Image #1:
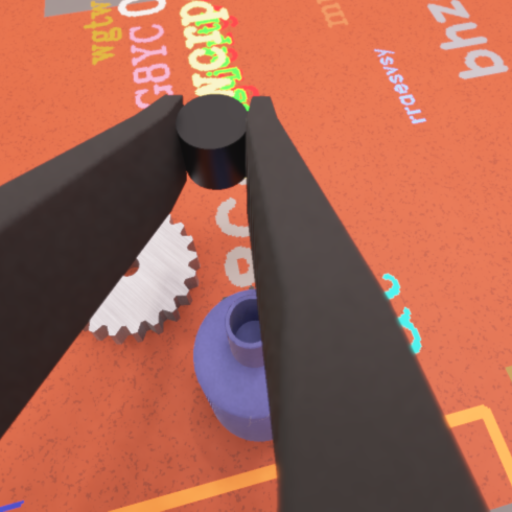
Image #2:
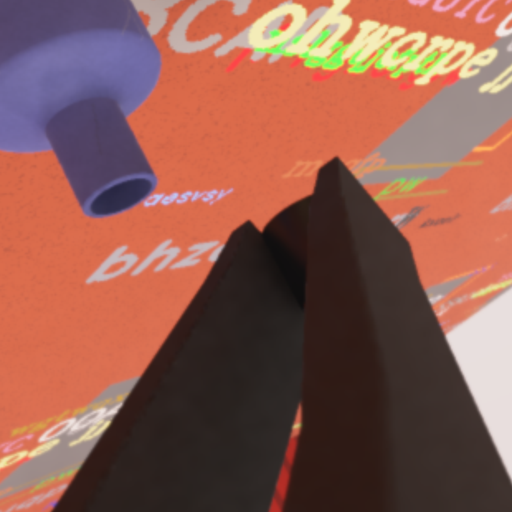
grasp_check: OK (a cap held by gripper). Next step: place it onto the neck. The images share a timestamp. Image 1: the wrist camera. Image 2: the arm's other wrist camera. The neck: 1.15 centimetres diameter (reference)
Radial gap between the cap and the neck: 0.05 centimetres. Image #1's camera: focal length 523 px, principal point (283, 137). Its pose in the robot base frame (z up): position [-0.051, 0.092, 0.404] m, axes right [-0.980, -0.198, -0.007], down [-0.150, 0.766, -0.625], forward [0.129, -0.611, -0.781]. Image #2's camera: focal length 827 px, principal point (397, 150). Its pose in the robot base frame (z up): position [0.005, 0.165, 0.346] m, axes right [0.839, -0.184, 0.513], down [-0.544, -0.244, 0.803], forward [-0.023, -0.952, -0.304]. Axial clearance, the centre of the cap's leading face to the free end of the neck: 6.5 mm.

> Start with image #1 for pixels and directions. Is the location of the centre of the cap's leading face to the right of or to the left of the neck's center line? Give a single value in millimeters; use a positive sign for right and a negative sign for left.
-1.4
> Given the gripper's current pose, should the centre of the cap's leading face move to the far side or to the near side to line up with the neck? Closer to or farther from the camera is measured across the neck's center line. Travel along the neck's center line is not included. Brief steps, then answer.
Image #1: leading end at (219, 163), neck at (251, 320)
Image #2: leading end at (300, 213), neck at (121, 196)
Let g be the gap along the axis, d the offset away from image #1's camera, and s the offset to the right in image #1
s ≈ -1.4 mm
In image #1 it looks 37.2 mm out along the axis: 0.34 g + 0.94 d + 0.02 s = 37.2
In image #2 it looks 16.6 mm out along the axis: 0.91 g + 0.3 d + 0.28 s = 16.6
Solving: g = 6.4 mm, d = 37.3 mm
Answer: near side
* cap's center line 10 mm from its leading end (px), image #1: (215, 137)
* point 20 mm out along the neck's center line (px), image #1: (245, 281)
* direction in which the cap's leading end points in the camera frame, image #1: [0.00, 0.63, 0.78]
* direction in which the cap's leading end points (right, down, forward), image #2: [-0.50, -0.81, 0.30]
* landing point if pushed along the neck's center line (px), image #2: (283, 184)
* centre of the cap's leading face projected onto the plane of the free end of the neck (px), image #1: (221, 178)
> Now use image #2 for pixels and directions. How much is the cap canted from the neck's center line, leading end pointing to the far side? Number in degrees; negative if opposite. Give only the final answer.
0
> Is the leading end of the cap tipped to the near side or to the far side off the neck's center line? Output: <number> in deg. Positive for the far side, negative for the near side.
0
